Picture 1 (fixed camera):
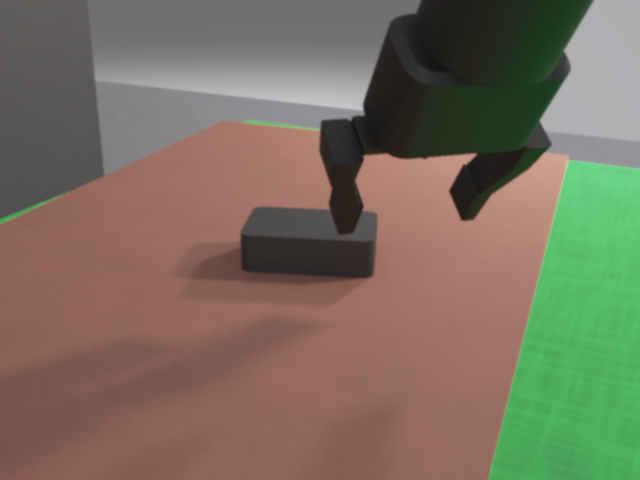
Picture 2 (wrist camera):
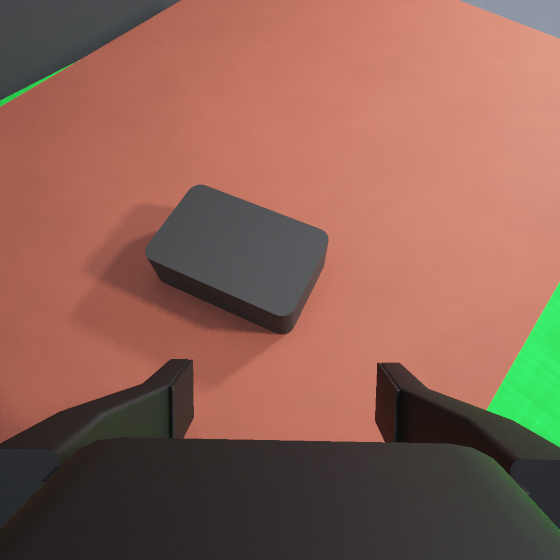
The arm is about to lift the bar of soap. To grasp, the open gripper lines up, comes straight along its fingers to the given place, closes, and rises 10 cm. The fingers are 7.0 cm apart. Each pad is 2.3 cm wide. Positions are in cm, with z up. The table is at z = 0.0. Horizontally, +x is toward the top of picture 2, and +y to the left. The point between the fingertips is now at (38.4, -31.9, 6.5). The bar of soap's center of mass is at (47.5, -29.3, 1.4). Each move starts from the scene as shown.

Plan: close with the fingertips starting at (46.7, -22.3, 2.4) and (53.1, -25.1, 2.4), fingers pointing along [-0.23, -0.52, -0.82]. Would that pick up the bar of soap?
No.

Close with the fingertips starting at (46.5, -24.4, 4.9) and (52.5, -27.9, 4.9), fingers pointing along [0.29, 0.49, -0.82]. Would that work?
No.

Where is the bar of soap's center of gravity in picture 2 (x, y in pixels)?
(239, 256)

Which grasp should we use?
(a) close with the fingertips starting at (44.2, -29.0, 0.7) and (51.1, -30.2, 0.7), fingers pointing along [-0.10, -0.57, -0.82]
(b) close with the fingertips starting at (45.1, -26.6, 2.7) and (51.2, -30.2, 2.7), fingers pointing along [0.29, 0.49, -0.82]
(b)

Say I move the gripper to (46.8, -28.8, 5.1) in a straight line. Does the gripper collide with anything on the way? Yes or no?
No

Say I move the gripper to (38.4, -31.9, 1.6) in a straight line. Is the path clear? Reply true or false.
true

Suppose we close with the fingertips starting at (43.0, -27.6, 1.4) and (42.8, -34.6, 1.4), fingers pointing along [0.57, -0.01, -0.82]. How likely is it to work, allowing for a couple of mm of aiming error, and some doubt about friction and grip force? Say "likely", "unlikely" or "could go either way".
unlikely

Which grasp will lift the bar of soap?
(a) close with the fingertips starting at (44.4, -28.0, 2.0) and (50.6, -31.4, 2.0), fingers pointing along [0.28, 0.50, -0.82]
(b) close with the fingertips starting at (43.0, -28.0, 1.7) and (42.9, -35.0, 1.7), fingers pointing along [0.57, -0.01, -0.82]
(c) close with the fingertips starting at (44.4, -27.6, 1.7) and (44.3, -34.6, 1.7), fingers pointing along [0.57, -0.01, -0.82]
(a)

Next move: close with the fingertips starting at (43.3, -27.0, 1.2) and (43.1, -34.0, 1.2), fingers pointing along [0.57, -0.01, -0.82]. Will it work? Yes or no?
No

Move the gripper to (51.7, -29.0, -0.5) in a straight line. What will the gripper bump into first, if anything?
The bar of soap

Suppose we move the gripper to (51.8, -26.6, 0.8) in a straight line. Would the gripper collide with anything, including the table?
Yes

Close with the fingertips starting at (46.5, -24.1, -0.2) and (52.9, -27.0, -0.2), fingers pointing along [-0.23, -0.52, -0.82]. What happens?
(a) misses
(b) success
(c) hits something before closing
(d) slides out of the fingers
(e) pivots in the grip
c

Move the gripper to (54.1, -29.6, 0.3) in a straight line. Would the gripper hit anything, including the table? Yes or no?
Yes
